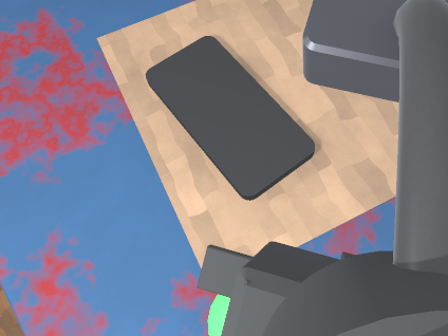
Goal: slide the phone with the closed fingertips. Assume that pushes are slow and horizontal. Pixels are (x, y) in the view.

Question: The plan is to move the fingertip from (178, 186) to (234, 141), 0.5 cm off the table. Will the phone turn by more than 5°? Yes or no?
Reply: Yes

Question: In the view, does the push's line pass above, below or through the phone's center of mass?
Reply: Below it

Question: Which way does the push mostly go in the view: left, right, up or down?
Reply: right
